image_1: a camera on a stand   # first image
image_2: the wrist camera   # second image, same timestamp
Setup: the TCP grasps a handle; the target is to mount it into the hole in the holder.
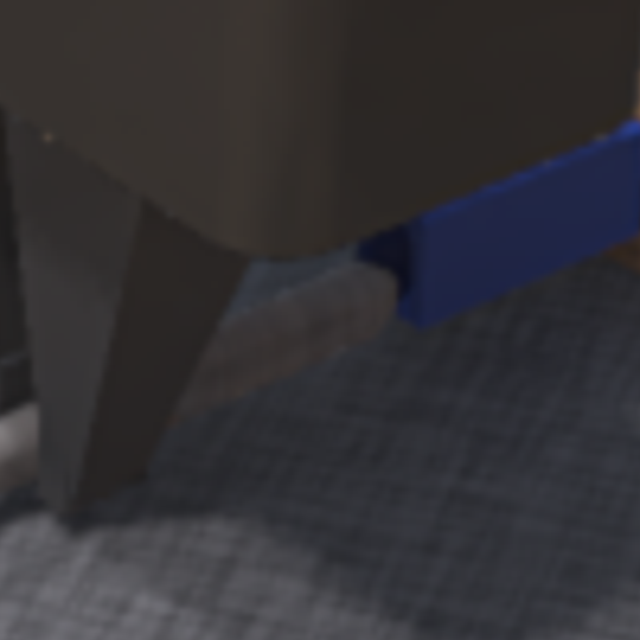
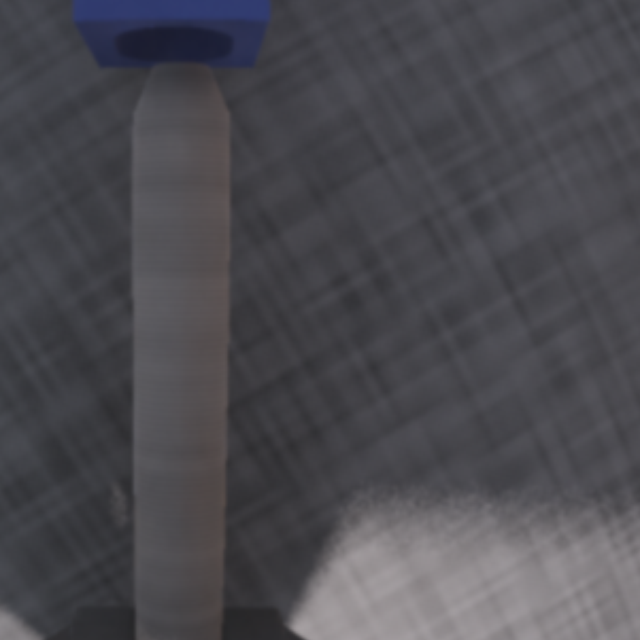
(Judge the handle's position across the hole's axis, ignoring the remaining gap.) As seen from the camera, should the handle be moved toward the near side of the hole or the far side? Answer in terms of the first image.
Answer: near
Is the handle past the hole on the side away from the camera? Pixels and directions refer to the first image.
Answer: Yes
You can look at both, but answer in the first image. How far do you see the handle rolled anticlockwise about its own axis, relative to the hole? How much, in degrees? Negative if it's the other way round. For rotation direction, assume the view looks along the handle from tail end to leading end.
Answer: -3
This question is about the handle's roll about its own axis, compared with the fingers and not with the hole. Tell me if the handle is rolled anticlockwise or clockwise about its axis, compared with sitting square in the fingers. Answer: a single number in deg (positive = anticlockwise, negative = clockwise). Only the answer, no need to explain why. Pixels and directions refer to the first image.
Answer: -2
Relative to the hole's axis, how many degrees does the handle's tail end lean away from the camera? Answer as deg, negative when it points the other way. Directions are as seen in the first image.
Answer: 0
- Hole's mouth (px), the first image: (390,256)
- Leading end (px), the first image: (385,291)
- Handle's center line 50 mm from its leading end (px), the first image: (86,419)
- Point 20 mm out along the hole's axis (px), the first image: (273,305)
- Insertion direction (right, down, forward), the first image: [0.79, -0.33, 0.52]
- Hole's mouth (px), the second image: (174,45)
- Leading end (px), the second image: (181,70)
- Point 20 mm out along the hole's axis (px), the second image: (173,308)
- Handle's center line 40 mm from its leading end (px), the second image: (178,550)
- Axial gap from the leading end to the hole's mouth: 1 mm
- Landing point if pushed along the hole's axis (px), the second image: (181,58)
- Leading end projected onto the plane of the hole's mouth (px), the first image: (390,288)
